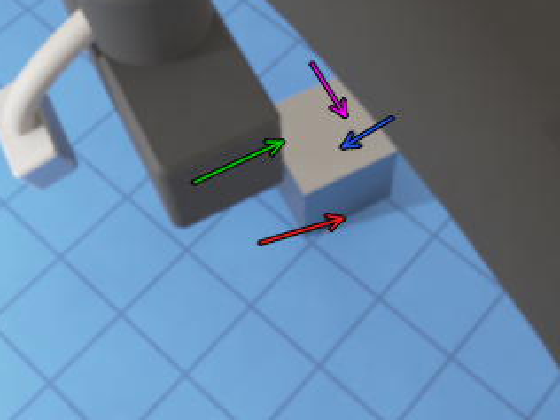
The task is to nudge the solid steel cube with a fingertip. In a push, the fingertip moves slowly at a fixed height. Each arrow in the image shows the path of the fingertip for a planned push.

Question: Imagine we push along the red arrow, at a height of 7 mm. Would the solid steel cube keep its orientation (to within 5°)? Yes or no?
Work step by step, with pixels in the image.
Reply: The push goes from [260, 243] to [342, 218].
In the image, it goes mostly right.
The center of mass is at [325, 156]. Projected to the push's height, it's at [325, 173].
The push's line passes below the center of mass.
Pushing right, below the center of mass, turns it counterclockwise.
Answer: No
